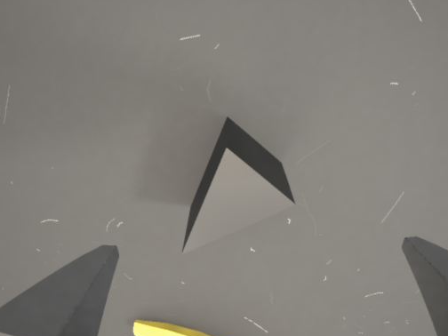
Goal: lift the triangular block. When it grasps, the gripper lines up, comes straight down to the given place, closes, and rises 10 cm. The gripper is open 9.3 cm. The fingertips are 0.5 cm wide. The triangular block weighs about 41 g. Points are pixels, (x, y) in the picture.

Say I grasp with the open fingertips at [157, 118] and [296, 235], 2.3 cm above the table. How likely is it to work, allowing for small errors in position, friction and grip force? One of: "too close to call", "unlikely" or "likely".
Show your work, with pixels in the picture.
Way in: clear.
The fingers overlap it by 1.9 cm from their tips.
Width at the pads: 3.0 cm
Once gripped, the pads press on it about 20° from head-on.
Weight: about 41 g
Center of mass: [232, 182], 0.1 cm horizontally from the middle of where it's gripped
The pads can hold that.
Answer: likely
